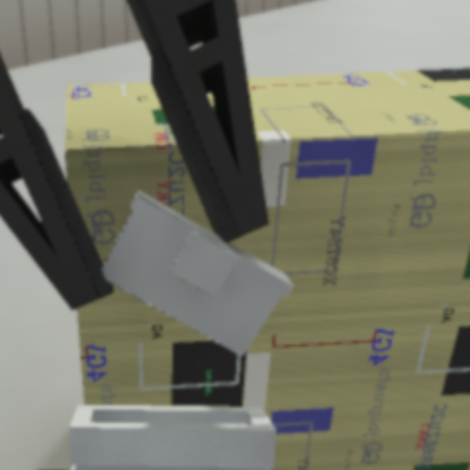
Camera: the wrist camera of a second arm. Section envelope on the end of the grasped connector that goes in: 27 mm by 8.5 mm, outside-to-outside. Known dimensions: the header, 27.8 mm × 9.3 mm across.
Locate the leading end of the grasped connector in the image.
[170, 310]
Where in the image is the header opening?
[170, 416]
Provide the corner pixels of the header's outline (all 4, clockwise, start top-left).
[93, 409], [247, 411], [254, 424], [89, 422]
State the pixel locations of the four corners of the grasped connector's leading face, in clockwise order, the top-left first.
[102, 266], [237, 341], [242, 357], [97, 276]
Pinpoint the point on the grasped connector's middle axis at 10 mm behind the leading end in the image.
[201, 259]
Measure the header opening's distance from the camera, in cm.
12.9 cm
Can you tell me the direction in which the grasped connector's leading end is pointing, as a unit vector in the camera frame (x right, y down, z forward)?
[-0.48, 0.82, 0.31]
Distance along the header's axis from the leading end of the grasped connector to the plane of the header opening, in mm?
18.8 mm
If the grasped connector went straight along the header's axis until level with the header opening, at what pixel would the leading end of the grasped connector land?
[168, 420]
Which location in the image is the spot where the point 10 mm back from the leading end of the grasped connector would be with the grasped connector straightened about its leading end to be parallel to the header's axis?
[172, 250]
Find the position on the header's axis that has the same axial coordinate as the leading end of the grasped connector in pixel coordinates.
[172, 309]
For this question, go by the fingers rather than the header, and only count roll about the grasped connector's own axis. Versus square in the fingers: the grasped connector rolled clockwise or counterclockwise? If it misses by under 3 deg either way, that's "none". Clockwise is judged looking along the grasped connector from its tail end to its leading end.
Clockwise
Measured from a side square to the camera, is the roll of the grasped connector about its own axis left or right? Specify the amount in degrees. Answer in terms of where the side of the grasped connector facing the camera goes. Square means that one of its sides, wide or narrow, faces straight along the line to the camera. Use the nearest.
8 deg right
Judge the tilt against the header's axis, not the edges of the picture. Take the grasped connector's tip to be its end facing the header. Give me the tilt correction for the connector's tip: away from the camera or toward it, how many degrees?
Toward the camera, 8°
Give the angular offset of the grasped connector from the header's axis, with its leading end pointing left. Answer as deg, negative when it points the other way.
29
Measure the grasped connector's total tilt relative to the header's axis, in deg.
30
